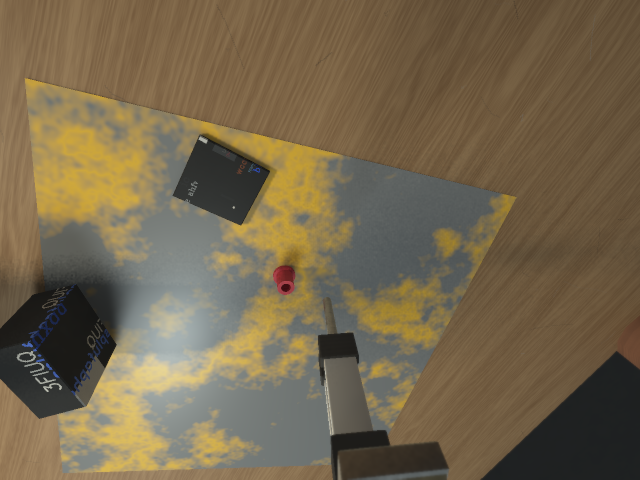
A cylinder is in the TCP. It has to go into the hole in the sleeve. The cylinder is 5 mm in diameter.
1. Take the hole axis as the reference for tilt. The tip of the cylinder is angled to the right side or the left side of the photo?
It is angled to the right side.
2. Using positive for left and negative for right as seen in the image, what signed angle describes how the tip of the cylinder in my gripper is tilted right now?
-5°
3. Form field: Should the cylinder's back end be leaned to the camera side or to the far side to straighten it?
The back end should be leaned 3° to the far side.
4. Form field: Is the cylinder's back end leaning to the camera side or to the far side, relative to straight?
The back end leans 3° to the camera side.
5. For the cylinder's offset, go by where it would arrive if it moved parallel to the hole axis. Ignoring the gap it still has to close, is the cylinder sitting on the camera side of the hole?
Yes
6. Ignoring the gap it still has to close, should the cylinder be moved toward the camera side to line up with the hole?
No
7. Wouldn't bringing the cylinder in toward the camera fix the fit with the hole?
No
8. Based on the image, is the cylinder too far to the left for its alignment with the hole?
No
